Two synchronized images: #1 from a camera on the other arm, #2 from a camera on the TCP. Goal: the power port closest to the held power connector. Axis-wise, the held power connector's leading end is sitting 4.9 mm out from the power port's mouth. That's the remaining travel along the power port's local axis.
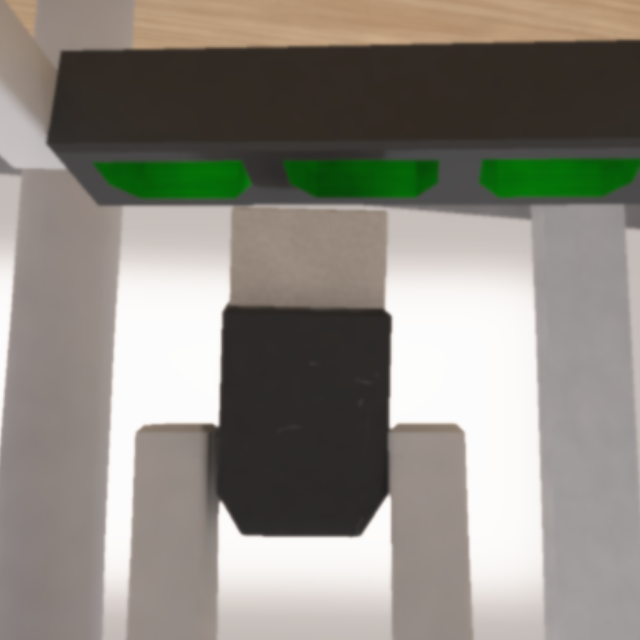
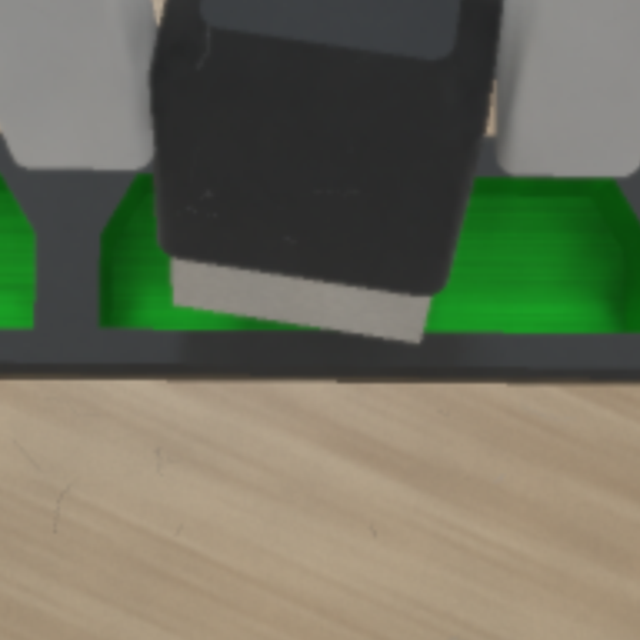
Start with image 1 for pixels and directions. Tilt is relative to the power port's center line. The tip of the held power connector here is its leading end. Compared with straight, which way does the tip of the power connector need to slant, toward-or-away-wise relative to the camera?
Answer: Away from the camera
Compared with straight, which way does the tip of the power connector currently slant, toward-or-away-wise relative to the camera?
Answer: Toward the camera
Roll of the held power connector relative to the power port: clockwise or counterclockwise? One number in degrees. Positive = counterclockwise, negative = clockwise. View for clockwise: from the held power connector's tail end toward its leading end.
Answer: -9
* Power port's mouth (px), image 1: [363, 179]
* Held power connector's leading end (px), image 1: [308, 209]
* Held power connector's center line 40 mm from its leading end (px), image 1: [301, 489]
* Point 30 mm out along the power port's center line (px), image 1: [358, 386]
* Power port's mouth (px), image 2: [220, 251]
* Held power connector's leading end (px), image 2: [307, 254]
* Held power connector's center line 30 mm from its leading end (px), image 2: [326, 73]
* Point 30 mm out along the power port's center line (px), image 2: [210, 211]
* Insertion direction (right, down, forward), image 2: [0.01, 0.09, 1.00]
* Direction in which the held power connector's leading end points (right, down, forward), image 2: [-0.02, 0.43, 0.90]
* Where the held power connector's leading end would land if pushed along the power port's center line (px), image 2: [307, 260]
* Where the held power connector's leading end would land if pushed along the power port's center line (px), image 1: [310, 178]
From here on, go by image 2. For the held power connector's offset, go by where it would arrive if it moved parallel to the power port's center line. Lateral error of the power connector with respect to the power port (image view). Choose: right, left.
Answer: Right
